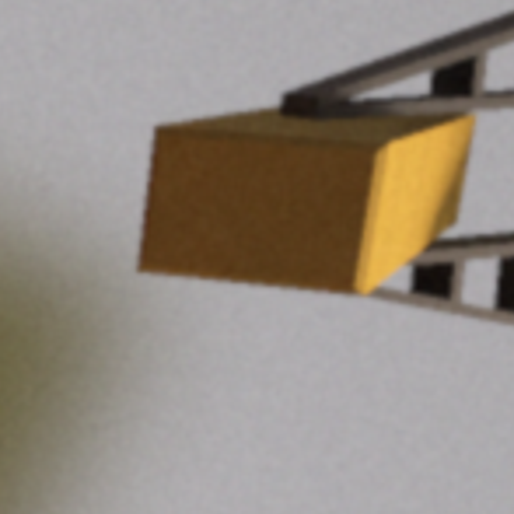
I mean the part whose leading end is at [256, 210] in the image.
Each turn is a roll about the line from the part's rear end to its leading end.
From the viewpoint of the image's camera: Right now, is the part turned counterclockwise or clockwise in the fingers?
clockwise

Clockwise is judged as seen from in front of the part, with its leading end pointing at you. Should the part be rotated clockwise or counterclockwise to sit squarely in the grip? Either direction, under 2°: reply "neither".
counterclockwise

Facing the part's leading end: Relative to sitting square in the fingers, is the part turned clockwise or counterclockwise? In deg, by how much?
clockwise, 4°
